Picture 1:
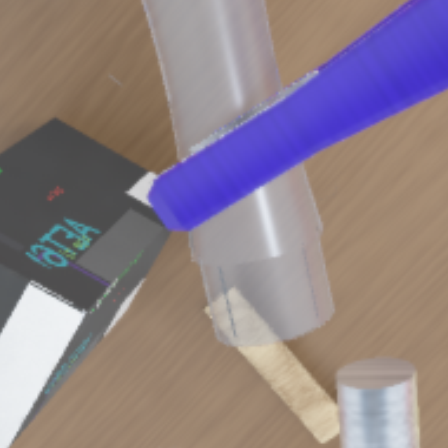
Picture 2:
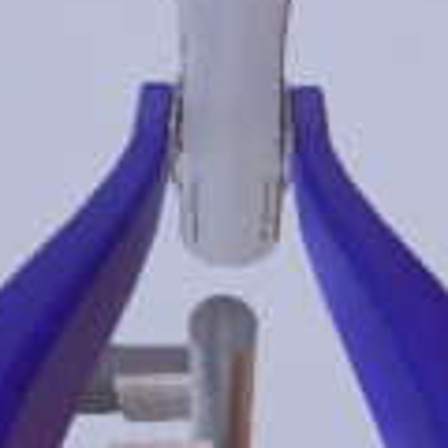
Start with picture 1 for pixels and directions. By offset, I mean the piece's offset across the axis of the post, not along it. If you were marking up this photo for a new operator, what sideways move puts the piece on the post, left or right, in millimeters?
Right, 10.5 mm
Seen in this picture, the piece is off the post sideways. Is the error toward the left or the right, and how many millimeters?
Toward the left, 10.5 mm
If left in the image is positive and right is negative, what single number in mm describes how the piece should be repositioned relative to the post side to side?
-10.5 mm
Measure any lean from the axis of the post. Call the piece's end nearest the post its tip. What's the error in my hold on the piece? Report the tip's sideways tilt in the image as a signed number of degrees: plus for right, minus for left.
7°
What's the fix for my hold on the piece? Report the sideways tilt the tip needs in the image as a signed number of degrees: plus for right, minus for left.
-7°
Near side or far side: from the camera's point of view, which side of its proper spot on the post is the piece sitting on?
Far side
